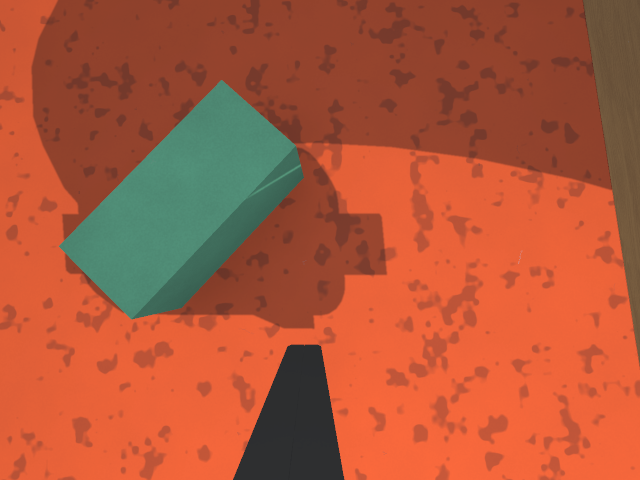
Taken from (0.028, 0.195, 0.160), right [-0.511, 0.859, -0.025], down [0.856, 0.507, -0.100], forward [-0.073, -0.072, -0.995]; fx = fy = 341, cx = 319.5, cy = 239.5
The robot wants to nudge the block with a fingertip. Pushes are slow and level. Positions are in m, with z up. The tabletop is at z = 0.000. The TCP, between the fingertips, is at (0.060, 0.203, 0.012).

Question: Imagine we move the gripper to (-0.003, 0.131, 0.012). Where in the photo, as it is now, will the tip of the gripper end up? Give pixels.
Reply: (241, 141)

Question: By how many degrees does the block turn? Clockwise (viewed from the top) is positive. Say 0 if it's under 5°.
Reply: -38
